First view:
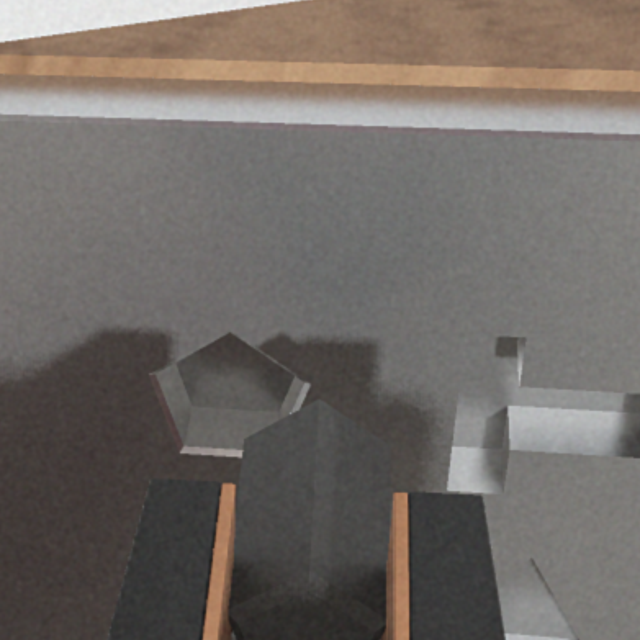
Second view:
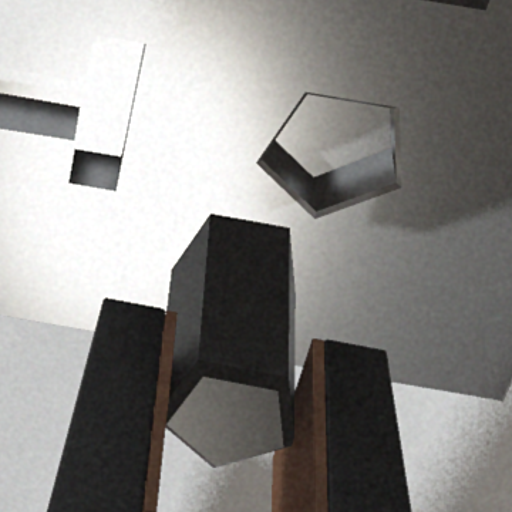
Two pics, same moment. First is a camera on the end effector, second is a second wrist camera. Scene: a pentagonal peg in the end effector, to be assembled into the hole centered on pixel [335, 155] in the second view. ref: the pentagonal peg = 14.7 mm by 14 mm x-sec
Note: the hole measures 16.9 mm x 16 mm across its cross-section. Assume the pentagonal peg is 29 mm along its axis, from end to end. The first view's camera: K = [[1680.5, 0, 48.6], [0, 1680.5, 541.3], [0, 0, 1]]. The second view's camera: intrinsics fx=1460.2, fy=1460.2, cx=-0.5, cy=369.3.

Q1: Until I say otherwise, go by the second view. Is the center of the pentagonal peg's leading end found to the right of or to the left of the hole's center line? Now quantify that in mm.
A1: Left, 12 mm

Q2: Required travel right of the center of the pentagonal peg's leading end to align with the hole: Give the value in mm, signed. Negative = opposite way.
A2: +12

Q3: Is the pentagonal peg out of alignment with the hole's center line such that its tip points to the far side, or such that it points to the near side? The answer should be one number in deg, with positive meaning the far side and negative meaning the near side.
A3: +0.6

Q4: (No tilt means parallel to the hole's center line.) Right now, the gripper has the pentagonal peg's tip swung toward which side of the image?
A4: Right

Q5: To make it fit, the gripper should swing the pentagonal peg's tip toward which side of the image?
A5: Left

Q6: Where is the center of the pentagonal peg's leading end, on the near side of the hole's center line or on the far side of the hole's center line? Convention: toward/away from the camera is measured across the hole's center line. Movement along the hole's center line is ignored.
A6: Far side

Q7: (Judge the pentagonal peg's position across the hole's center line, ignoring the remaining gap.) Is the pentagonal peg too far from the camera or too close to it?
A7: Too far from the camera, by 3 mm.
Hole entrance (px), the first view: [228, 401]
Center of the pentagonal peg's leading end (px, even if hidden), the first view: [316, 454]
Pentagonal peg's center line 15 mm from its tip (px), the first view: [310, 547]
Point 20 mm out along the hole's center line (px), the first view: [208, 509]
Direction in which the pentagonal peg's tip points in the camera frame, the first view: [0.15, -0.63, 0.76]
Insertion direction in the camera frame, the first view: [0.19, -0.63, 0.75]
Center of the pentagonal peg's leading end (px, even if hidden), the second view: [237, 258]
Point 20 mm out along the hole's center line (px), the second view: [343, 249]
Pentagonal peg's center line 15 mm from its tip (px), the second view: [233, 338]
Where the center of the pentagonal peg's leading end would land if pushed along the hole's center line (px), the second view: [238, 179]
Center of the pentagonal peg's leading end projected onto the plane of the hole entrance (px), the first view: [326, 364]

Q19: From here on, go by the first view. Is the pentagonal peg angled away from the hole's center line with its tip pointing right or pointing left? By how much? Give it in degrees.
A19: Left, 1.8°

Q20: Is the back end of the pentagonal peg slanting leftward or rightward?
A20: It slants rightward.
